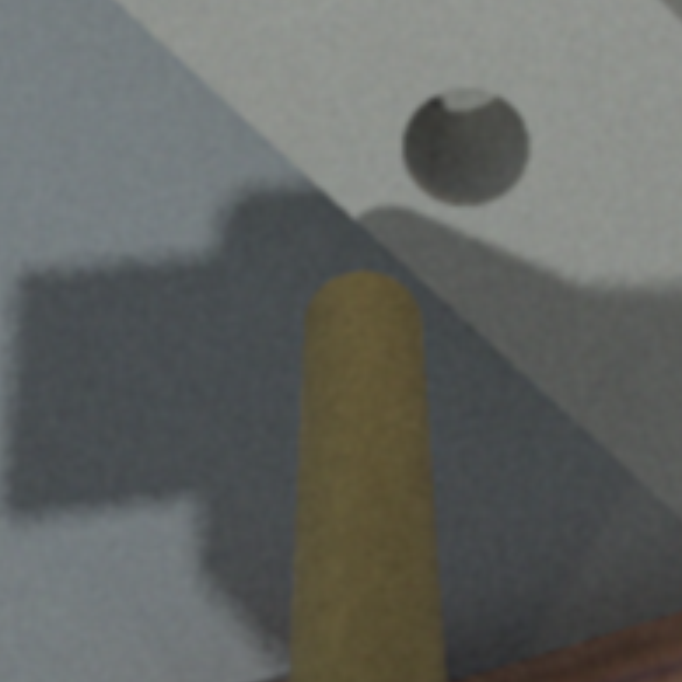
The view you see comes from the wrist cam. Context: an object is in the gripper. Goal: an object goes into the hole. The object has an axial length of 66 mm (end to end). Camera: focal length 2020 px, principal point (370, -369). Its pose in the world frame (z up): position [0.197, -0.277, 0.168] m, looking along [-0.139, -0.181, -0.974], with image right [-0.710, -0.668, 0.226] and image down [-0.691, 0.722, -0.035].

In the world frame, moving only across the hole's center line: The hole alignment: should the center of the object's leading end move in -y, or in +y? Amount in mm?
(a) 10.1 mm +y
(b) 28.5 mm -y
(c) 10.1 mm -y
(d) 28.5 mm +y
c
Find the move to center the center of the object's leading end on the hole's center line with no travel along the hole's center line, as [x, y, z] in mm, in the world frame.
[0.1, -10.1, 3.5]
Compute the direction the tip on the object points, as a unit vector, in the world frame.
[0.01, -0.31, -0.95]
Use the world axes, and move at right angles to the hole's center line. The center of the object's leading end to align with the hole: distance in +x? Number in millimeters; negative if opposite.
0.1
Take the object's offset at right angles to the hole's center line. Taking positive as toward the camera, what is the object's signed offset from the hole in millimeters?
-7.3 mm
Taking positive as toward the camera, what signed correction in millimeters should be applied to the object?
+7.3 mm
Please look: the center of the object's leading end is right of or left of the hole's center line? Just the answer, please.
Left
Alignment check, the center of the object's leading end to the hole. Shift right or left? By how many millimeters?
Right, 7.7 mm
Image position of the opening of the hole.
(465, 147)
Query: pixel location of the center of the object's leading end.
(363, 325)
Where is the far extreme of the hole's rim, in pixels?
(467, 206)
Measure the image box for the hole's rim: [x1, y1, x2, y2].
[402, 88, 529, 206]
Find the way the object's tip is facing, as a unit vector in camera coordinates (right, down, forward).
[-0.01, -0.20, 0.98]
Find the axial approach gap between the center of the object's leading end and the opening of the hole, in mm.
11.4 mm
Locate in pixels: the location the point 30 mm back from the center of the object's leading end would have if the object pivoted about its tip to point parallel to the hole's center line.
(358, 625)
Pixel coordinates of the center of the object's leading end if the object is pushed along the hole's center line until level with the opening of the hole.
(364, 242)
